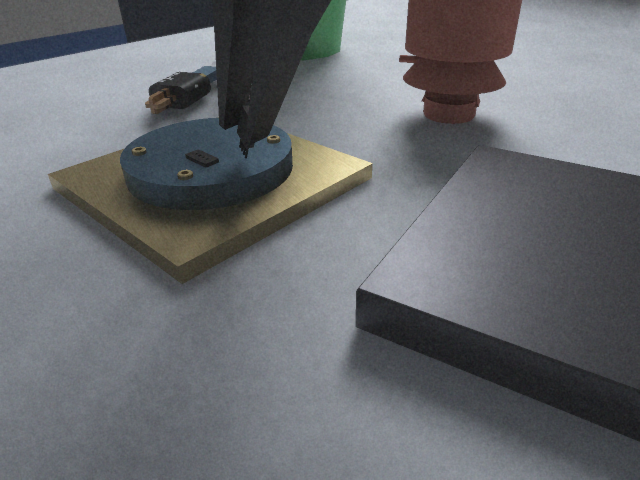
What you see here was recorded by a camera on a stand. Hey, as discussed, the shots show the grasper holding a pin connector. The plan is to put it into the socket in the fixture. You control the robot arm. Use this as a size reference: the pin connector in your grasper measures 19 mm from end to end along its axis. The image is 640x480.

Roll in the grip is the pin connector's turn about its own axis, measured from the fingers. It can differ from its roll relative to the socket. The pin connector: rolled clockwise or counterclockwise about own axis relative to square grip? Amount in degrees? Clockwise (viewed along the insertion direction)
clockwise, 31 degrees

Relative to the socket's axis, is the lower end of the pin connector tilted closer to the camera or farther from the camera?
farther

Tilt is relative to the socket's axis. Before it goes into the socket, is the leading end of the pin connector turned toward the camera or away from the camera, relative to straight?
away

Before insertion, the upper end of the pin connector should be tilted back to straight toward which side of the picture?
Left

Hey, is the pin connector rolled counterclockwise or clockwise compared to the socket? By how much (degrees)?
clockwise, 21 degrees

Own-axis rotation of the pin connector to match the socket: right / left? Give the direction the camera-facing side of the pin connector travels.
right

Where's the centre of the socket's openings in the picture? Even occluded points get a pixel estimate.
(201, 156)

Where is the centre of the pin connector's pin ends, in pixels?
(242, 152)

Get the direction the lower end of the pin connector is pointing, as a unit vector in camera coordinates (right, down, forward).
[-0.25, 0.73, 0.64]

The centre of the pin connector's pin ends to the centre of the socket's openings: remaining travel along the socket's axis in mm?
1 mm

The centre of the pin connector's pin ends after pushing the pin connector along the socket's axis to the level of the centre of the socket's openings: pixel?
(243, 155)

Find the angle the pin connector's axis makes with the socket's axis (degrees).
17 degrees
